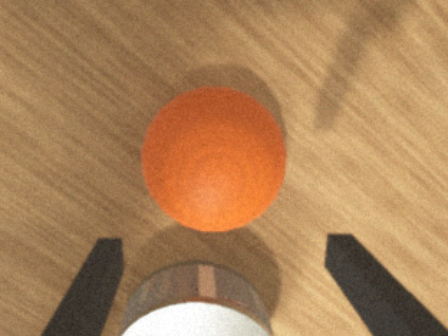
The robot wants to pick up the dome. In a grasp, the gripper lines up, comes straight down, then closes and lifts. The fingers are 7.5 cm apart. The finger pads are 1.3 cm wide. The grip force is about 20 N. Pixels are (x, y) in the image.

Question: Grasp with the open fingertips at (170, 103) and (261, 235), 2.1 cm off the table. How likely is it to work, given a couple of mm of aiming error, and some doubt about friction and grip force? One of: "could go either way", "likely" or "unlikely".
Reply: could go either way
